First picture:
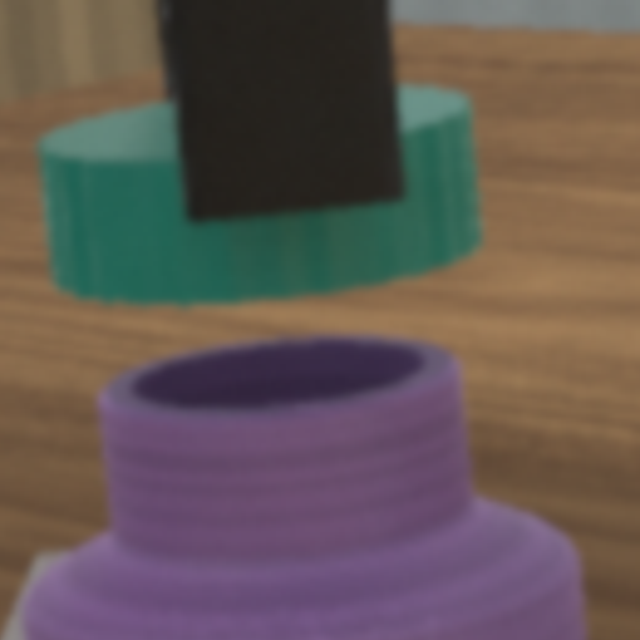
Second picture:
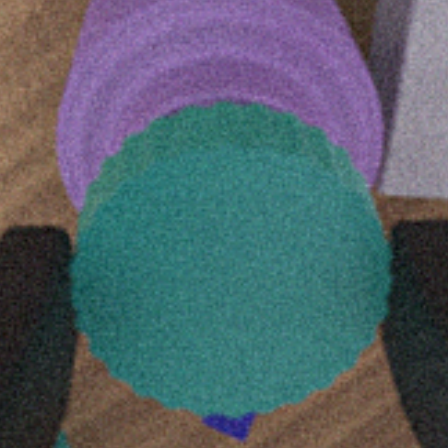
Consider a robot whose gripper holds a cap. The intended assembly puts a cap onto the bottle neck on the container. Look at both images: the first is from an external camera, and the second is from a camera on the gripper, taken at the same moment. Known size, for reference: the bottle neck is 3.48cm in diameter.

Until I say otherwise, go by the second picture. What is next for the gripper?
It's lined up and straight, so slide it straight on.
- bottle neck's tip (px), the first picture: [278, 373]
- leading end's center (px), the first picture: [267, 260]
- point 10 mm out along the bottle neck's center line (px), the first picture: [268, 271]
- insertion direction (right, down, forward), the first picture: [0.10, 0.98, 0.17]
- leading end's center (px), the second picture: [227, 239]
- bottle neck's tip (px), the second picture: [225, 202]
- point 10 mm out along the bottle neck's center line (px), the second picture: [227, 235]
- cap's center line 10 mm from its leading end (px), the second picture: [230, 277]
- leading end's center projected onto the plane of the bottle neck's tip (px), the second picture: [224, 202]
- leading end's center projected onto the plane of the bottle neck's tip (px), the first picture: [278, 374]
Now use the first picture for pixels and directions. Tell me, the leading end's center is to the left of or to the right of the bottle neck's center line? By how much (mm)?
0.0 mm
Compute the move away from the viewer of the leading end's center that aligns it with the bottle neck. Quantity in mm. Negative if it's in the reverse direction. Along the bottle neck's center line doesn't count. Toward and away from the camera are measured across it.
+0.1
